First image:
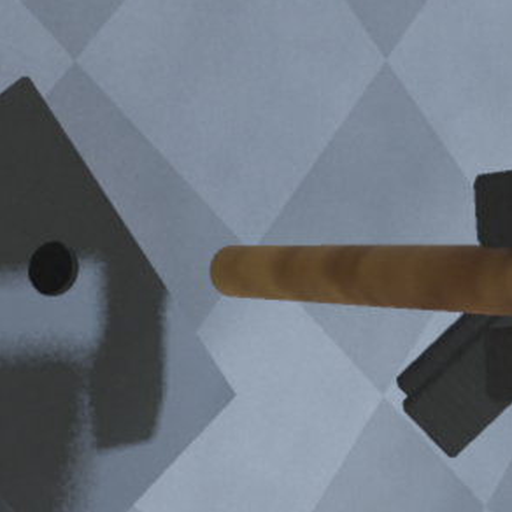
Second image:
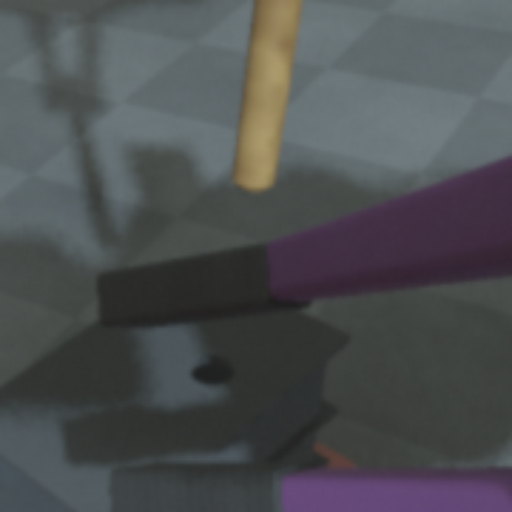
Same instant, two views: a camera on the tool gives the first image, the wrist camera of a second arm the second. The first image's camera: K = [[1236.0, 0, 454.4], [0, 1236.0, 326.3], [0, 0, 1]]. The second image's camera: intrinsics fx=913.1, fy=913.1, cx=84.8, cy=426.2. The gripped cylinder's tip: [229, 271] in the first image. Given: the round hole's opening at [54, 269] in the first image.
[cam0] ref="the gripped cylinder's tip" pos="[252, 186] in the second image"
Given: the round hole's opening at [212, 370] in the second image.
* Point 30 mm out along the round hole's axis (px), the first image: [181, 301]
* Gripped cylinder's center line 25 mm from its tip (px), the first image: [341, 274]
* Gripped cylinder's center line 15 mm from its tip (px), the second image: [266, 81]
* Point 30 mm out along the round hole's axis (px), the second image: [216, 227]
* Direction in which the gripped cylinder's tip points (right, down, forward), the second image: [-0.03, 0.82, 0.57]
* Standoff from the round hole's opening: 37 mm
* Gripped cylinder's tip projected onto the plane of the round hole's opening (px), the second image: [241, 372]
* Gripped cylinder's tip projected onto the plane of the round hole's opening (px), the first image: [64, 234]

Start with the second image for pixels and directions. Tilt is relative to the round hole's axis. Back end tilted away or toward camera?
away

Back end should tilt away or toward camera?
toward

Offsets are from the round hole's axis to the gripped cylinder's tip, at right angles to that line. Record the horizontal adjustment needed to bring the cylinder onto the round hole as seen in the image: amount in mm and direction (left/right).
5 mm left

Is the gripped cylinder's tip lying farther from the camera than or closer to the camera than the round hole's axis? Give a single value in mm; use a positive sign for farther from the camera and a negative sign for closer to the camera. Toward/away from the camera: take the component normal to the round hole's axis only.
0

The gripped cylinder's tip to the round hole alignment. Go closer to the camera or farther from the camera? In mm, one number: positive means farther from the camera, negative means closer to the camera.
0

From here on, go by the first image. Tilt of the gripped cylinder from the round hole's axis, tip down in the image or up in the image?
Down

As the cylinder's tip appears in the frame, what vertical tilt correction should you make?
Tip tilted up
